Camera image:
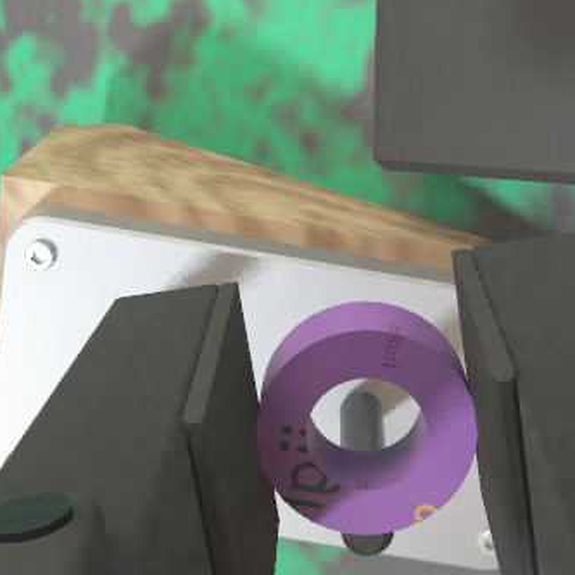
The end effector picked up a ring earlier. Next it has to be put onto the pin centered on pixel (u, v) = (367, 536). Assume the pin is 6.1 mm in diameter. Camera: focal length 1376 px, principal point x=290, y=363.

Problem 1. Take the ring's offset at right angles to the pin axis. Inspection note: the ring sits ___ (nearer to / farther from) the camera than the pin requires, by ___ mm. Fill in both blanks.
Nearer to, 27.9 mm
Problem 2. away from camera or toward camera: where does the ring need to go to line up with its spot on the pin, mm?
away from camera, 27.9 mm
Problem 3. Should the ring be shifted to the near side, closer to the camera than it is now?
No
